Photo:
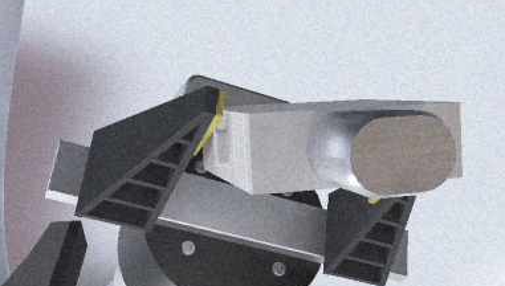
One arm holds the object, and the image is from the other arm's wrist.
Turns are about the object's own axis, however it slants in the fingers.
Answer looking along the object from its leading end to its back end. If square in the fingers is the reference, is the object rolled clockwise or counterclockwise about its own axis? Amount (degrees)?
19 degrees counterclockwise
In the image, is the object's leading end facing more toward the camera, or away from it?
toward
